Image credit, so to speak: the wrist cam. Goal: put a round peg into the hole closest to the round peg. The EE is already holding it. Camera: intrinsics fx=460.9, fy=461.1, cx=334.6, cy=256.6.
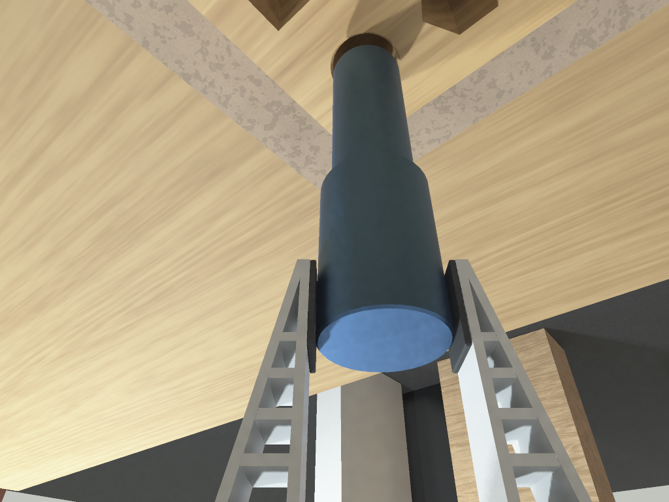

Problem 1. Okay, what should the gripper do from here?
It's lined up and straight, so guide it straight in.

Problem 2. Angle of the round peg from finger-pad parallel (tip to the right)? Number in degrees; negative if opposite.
0
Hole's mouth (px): (365, 66)
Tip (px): (366, 77)
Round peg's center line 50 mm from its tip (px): (373, 185)
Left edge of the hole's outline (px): (333, 70)
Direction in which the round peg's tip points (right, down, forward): [0.00, -0.78, 0.62]
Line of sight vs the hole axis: 29°

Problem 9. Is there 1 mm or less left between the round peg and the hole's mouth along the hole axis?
No
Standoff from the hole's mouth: 6.4 mm
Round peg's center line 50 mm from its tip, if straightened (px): (374, 185)
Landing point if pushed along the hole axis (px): (365, 66)
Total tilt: 0°
